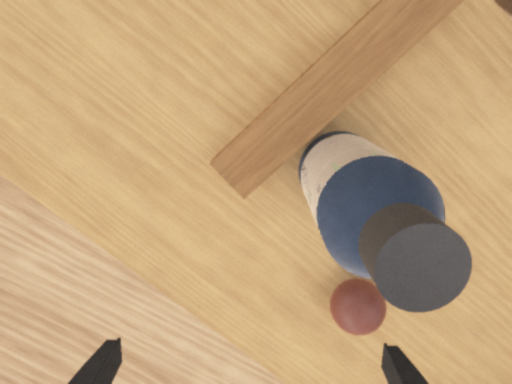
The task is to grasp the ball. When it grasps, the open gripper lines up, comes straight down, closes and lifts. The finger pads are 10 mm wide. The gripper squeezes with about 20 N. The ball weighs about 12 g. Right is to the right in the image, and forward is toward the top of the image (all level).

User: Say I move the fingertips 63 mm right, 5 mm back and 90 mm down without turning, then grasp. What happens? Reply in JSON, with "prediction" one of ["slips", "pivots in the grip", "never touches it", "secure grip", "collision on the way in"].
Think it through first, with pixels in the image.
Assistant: Open fingertips: [277, 261] and [445, 264]
Their height above the table: 18 mm
Way in: clear.
Between the pads: nothing. They close 7 mm to the side of it.
Answer: {"prediction": "never touches it"}

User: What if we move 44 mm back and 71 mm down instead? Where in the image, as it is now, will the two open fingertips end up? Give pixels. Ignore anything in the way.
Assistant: [166, 339] and [340, 343]

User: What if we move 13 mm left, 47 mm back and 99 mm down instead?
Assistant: [156, 317] and [311, 320]

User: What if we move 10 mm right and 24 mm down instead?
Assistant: [161, 315] and [389, 320]

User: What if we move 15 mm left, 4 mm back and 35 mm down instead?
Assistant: [114, 309] and [327, 313]

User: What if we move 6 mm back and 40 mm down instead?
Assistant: [148, 309] and [357, 313]

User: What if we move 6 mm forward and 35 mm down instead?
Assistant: [144, 290] and [361, 295]
